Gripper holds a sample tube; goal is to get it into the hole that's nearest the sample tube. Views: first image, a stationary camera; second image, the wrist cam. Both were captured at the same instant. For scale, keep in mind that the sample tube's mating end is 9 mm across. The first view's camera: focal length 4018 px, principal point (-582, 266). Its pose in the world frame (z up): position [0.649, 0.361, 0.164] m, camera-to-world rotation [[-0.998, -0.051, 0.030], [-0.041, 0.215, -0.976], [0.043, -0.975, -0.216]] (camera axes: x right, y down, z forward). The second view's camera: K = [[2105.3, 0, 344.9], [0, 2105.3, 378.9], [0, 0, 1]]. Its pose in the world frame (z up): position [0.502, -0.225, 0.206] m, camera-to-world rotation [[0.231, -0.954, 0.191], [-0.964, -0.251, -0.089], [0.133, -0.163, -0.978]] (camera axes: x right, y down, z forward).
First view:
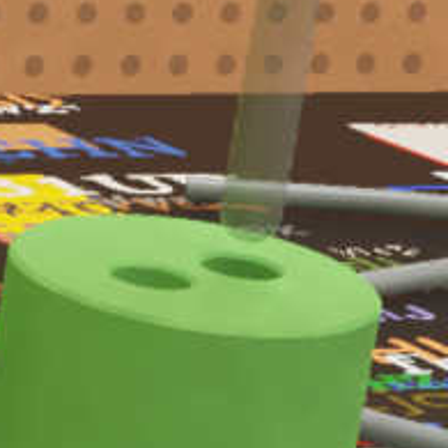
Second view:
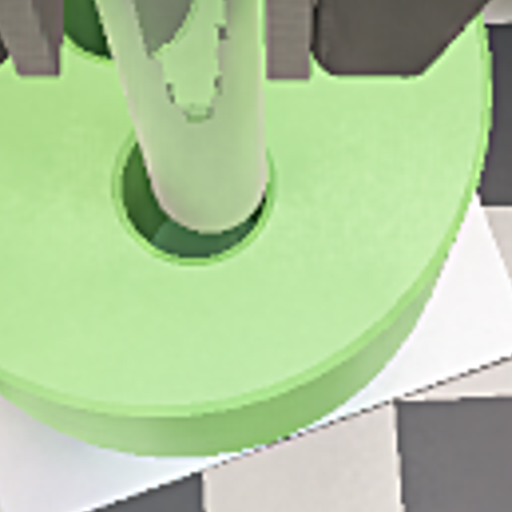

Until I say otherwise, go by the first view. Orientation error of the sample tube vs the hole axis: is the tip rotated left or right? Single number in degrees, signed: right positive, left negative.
0
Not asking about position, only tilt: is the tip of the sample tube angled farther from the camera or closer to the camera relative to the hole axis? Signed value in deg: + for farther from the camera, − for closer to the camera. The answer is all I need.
0
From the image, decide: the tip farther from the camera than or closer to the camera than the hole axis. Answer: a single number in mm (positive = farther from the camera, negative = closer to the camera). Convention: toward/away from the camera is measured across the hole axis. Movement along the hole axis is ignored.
+2
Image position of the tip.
(246, 240)
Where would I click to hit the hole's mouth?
(240, 265)
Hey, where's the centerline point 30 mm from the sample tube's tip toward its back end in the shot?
(280, 45)
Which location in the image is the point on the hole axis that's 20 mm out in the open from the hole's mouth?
(262, 136)
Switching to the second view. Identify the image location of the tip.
(211, 186)
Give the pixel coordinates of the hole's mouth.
(193, 184)
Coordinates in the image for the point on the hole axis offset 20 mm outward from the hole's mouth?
(182, 123)
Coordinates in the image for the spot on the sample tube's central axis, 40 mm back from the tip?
(185, 41)
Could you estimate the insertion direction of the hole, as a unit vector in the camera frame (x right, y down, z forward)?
[-0.03, 0.13, 0.99]
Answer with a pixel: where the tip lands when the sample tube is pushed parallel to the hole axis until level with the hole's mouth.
(212, 196)
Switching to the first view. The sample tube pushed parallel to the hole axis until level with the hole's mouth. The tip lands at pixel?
(242, 262)
